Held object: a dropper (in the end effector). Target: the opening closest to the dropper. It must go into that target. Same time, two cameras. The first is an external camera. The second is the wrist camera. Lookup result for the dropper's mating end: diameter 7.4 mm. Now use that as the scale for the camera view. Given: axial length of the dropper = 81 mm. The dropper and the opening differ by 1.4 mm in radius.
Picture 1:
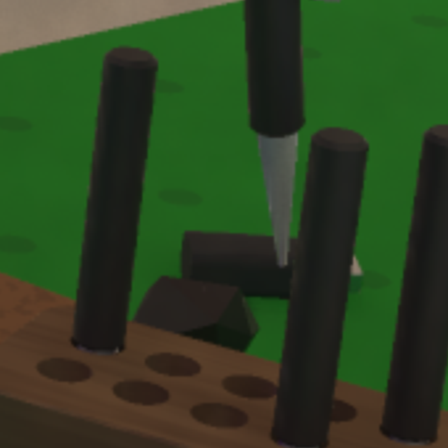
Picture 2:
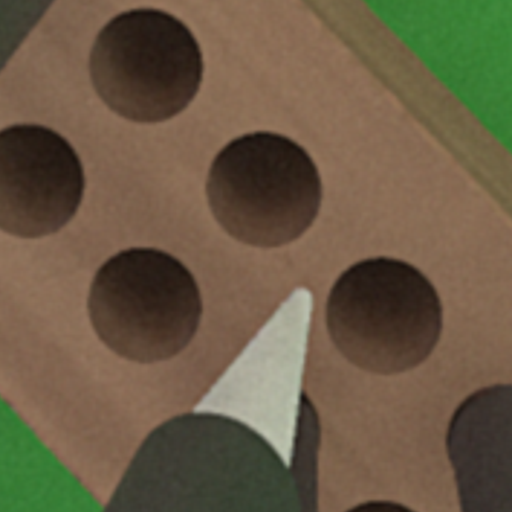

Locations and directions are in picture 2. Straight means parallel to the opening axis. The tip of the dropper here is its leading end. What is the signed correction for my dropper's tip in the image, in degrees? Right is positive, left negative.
-10°
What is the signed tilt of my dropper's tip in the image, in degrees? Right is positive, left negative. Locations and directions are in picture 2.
10°
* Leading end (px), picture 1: x=282, y=264
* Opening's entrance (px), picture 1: x=249, y=386
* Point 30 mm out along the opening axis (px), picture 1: x=270, y=229
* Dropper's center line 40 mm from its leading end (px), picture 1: x=274, y=52
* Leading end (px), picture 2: x=301, y=299
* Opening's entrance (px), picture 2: x=263, y=189
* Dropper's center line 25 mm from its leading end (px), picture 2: x=220, y=484
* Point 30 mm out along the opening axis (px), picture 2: x=249, y=347
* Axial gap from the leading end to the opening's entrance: 23.1 mm
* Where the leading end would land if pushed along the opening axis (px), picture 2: x=303, y=185
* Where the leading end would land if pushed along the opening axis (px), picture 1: x=266, y=384
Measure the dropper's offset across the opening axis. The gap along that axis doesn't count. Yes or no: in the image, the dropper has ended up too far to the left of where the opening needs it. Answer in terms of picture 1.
No
